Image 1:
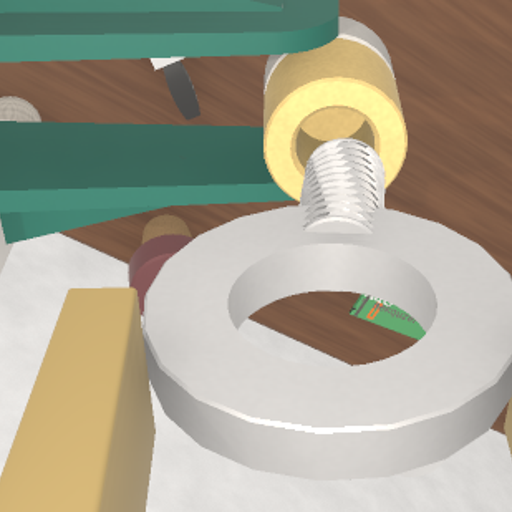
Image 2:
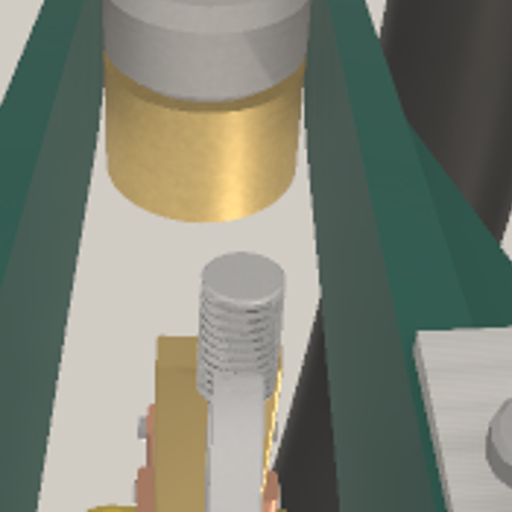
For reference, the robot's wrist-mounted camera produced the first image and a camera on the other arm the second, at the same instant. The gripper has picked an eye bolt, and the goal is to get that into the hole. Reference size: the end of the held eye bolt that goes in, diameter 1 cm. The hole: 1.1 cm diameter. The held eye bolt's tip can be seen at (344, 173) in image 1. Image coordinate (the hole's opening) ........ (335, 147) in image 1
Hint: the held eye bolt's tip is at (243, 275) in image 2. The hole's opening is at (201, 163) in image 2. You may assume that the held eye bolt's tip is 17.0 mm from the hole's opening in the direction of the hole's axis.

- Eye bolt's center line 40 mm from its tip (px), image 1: (326, 386)
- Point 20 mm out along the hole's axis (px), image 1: (343, 223)
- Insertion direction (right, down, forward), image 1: [0.00, -0.66, 0.75]
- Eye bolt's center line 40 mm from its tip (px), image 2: (228, 490)
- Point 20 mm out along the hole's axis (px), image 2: (196, 293)
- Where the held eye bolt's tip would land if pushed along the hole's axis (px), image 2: (251, 163)
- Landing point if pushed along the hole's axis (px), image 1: (337, 111)
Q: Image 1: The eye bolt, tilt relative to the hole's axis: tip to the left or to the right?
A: Right
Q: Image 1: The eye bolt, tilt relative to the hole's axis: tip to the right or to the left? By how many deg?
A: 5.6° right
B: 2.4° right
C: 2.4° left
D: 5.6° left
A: A
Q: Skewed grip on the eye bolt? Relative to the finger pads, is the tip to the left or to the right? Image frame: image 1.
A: Right
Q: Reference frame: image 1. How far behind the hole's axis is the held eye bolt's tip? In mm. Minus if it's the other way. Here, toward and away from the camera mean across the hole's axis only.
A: -5.3
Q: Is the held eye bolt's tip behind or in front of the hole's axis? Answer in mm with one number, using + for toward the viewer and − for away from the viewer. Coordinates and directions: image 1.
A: 5.3
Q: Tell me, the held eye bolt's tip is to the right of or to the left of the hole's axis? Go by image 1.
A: Right
